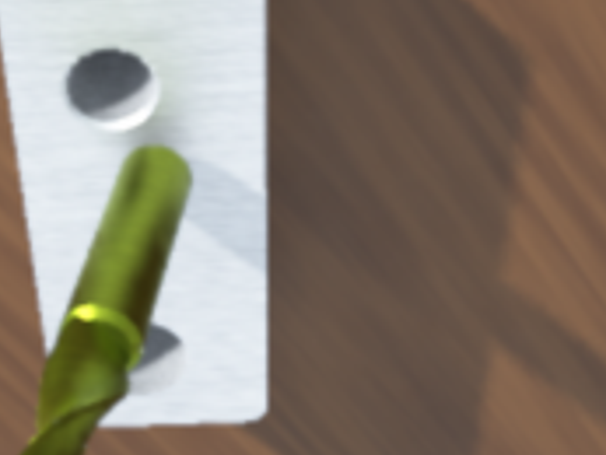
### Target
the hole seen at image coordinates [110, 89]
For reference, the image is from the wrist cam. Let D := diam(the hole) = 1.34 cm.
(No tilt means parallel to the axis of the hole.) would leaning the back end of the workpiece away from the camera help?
yes

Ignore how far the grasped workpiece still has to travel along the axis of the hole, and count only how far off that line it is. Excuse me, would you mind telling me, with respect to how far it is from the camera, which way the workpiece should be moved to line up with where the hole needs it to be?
Nearer the camera

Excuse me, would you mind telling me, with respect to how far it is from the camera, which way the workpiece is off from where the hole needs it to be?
Too far from the camera

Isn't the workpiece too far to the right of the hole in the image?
Yes

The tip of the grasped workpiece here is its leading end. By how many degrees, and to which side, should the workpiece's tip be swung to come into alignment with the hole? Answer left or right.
9 degrees, left
